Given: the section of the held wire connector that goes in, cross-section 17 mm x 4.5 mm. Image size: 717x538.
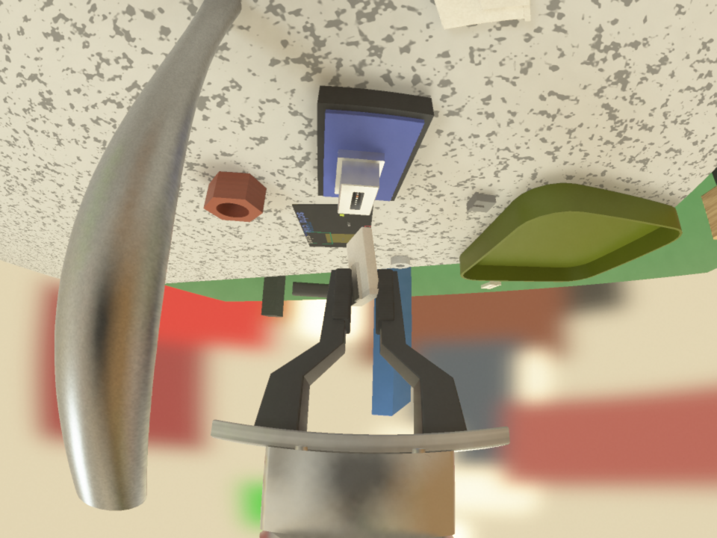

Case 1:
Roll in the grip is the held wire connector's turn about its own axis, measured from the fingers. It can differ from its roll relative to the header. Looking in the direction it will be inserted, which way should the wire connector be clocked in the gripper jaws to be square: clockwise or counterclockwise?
Counterclockwise
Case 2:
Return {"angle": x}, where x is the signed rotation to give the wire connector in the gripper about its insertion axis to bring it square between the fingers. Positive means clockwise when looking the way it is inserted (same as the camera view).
{"angle": -24}
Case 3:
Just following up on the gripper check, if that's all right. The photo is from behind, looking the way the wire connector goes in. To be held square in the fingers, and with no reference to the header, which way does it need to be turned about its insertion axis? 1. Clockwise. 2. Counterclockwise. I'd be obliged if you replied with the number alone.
2
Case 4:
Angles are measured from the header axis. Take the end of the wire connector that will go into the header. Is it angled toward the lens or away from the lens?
Away from the lens
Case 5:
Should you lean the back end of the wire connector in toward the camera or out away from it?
away
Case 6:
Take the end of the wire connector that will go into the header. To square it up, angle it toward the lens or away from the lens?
Toward the lens
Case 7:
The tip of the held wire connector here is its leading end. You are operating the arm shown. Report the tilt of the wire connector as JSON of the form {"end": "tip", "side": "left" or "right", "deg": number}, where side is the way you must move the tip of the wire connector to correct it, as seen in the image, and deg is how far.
{"end": "tip", "side": "right", "deg": 7}
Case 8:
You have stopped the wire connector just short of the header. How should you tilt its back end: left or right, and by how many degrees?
Left, 7°
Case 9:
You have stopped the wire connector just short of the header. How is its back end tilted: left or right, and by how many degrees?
Right, 7°
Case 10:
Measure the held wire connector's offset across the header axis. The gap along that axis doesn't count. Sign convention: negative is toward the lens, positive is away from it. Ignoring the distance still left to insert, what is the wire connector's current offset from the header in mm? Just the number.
-4.0
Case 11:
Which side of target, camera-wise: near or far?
Near.
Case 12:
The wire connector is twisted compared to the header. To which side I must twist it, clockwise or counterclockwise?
Counterclockwise
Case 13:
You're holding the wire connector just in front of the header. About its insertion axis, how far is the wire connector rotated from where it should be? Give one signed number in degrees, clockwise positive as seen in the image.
+17°
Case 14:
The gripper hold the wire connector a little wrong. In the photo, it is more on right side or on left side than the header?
Right side
